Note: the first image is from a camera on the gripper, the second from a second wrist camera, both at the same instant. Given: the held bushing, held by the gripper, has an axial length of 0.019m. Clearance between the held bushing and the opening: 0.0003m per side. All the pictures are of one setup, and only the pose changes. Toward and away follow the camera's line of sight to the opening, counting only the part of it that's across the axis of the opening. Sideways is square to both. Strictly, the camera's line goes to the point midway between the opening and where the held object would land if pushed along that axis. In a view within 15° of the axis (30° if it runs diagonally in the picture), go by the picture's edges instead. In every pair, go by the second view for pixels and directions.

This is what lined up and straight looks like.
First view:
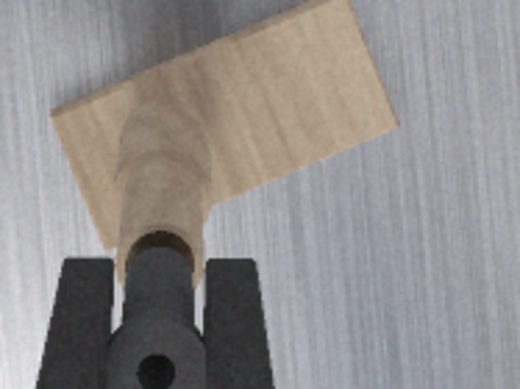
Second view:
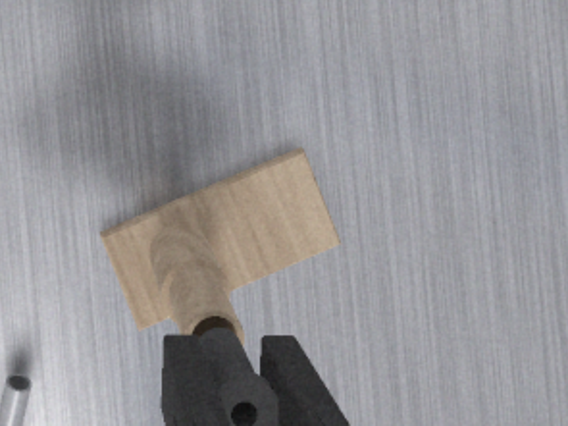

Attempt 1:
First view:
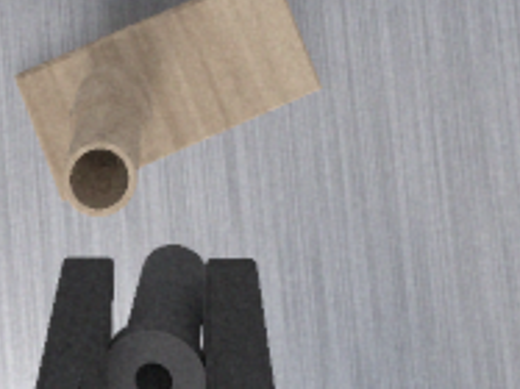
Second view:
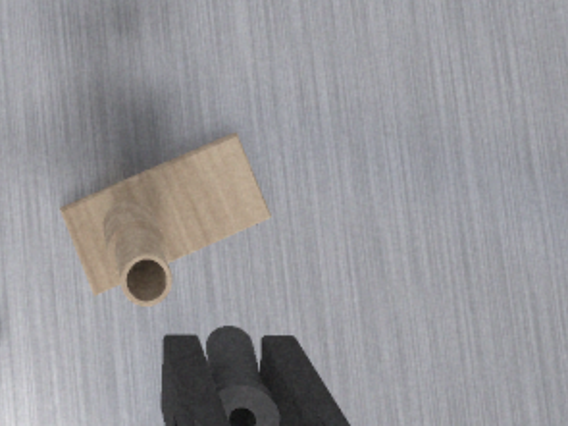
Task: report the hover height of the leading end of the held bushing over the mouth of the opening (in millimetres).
31 mm

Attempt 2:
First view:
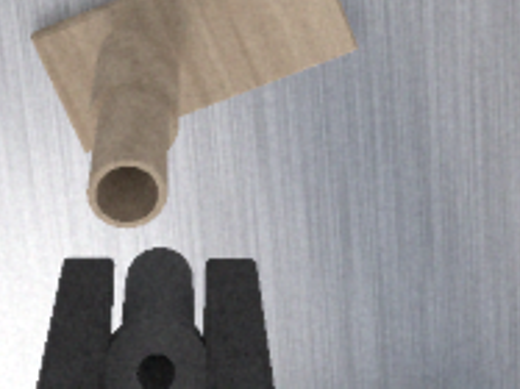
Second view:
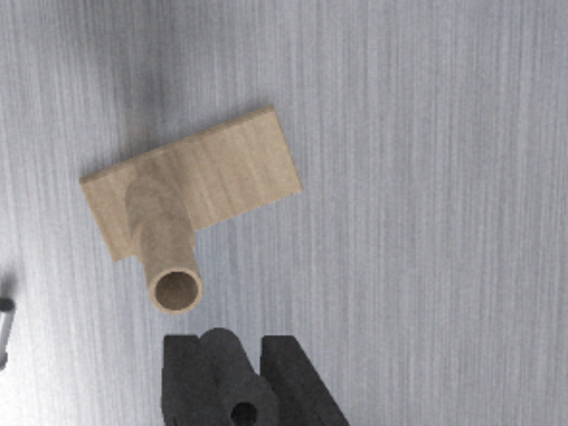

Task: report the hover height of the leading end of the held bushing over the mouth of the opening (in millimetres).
19 mm

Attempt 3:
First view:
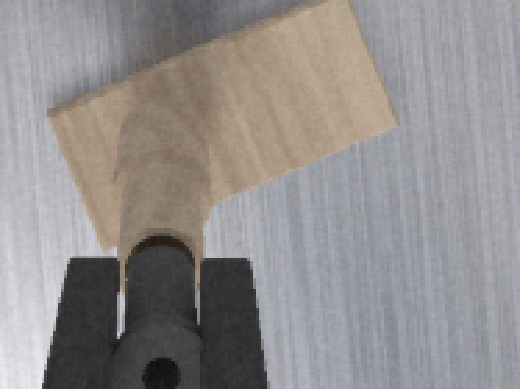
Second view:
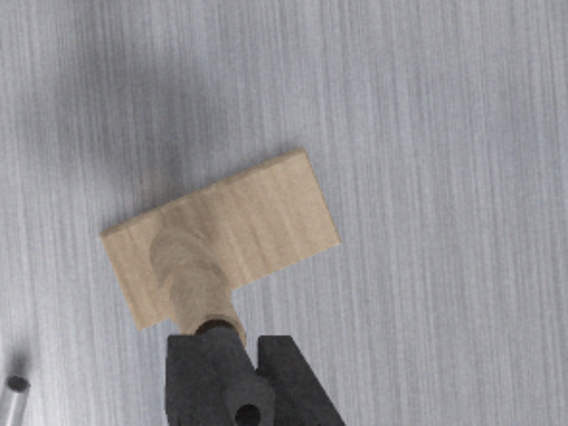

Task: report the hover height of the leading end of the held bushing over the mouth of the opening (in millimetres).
3 mm

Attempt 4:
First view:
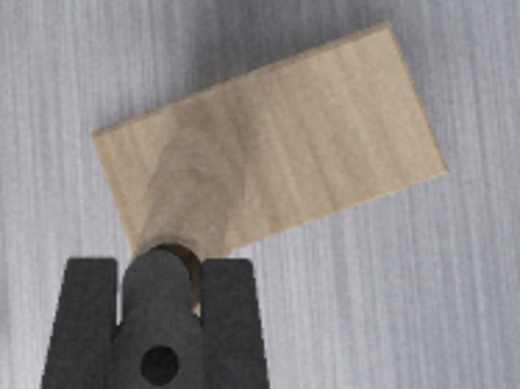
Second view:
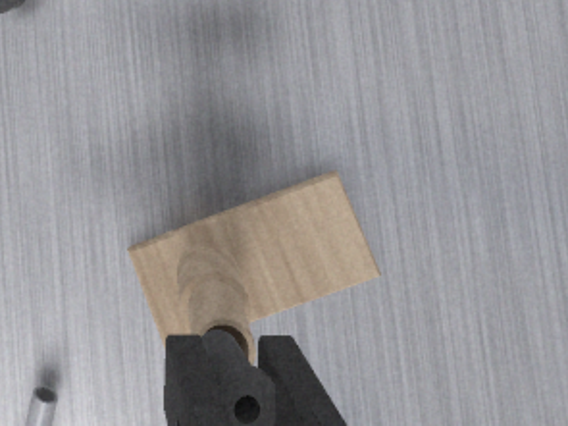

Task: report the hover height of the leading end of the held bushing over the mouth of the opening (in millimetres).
3 mm
